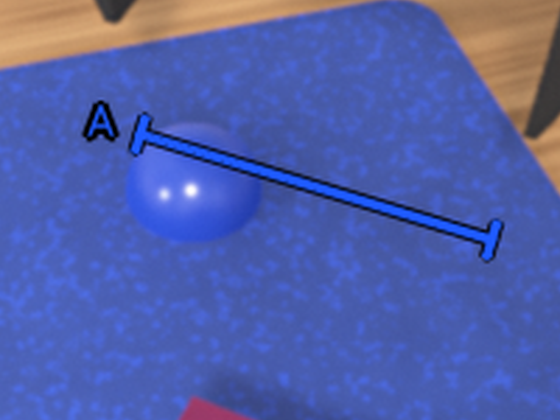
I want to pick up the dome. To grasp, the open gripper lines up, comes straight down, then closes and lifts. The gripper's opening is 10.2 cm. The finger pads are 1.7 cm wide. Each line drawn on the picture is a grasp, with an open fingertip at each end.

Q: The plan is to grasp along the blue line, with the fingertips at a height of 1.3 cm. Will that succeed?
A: No.
